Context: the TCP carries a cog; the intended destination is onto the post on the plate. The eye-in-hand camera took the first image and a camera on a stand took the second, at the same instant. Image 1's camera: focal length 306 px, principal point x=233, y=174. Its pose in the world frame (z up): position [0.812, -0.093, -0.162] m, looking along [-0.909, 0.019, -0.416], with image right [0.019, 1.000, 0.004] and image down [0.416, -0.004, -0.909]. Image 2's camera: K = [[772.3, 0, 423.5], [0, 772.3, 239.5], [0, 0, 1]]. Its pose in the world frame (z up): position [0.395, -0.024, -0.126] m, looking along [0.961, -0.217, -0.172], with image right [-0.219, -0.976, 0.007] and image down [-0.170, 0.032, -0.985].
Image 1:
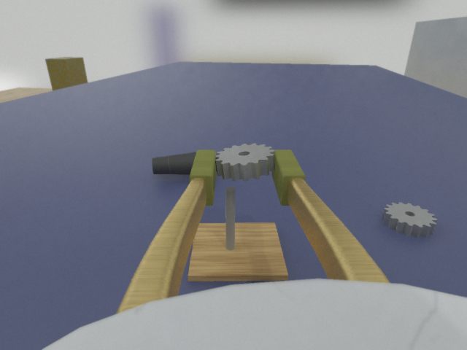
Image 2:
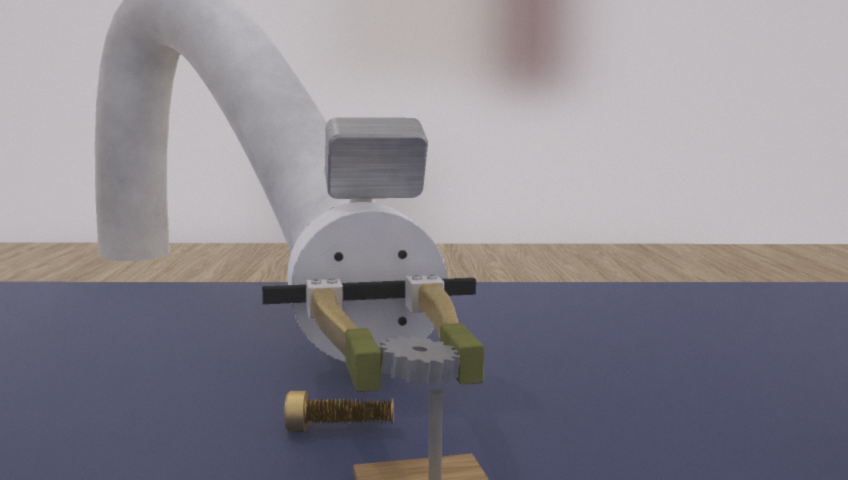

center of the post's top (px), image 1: x=230, y=189
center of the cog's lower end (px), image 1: x=245, y=168
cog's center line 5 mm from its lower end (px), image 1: x=244, y=159
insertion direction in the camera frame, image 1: [0.00, 0.91, 0.42]
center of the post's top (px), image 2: x=435, y=391
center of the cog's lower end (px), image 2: x=417, y=369
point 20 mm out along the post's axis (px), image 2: x=436, y=341
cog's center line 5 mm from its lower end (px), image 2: x=418, y=357
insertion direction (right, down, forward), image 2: [-0.01, 0.99, 0.17]
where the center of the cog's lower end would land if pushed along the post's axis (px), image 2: x=417, y=396
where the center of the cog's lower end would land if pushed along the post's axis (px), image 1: x=245, y=186
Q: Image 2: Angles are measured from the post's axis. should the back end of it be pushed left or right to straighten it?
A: left
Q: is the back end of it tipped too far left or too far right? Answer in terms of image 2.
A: right
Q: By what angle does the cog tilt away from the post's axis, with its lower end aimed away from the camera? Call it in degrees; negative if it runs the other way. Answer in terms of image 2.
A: -1
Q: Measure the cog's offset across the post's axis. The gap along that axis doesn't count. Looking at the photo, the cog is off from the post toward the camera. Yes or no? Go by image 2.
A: Yes
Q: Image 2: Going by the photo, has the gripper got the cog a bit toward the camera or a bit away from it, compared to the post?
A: A bit toward the camera, 4.6 mm.
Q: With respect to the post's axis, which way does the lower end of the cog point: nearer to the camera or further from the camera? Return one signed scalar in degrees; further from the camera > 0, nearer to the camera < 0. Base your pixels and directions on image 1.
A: 0
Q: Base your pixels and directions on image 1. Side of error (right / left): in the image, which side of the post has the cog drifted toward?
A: Right
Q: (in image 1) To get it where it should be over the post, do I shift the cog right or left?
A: left
